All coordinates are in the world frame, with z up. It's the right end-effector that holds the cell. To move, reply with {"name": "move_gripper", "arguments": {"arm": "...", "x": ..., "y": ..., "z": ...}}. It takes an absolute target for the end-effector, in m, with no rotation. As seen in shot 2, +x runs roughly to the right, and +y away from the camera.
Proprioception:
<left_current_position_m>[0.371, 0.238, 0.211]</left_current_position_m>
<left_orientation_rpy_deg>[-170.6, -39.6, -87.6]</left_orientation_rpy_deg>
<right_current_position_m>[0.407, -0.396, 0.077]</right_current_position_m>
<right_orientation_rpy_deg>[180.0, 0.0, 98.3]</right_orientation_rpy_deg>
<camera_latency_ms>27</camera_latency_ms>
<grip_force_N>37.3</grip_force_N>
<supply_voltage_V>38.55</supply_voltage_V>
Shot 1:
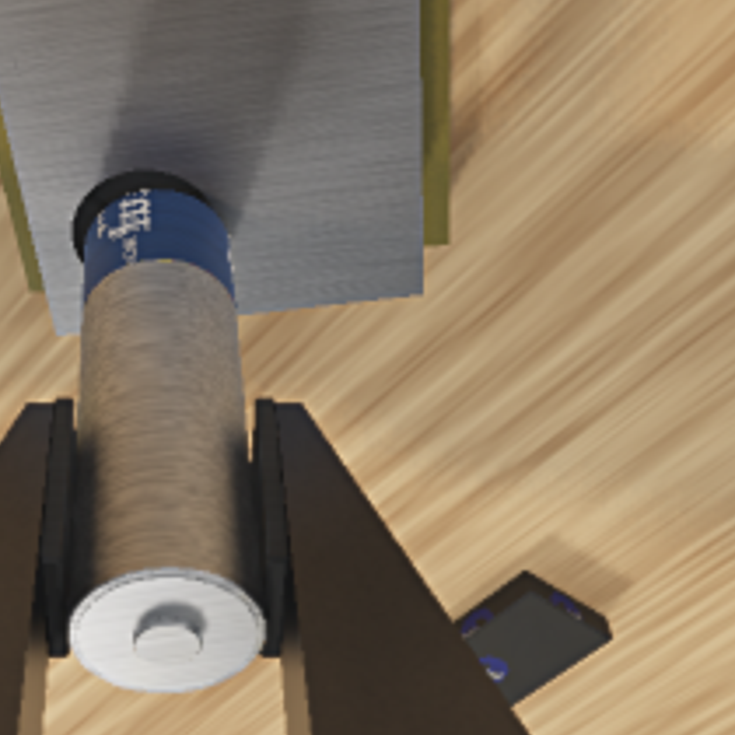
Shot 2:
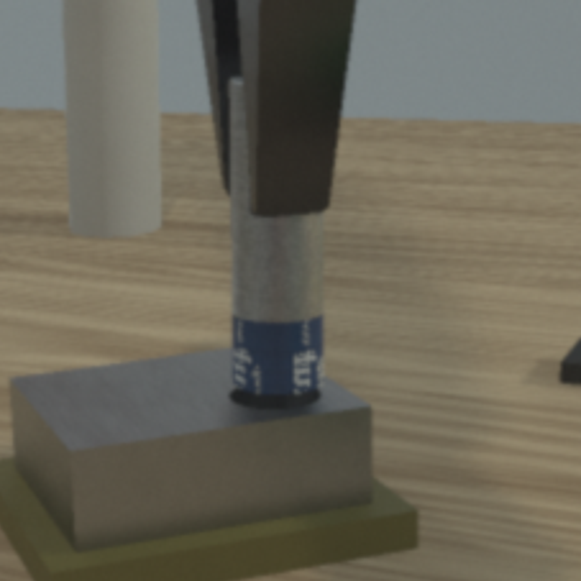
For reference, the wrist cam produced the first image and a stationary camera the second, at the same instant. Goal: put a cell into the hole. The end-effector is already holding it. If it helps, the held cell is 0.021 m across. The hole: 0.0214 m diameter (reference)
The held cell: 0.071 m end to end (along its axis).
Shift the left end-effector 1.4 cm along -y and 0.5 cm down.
{"name": "move_gripper", "arguments": {"arm": "left", "x": 0.371, "y": 0.224, "z": 0.206}}

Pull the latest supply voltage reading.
38.55 V
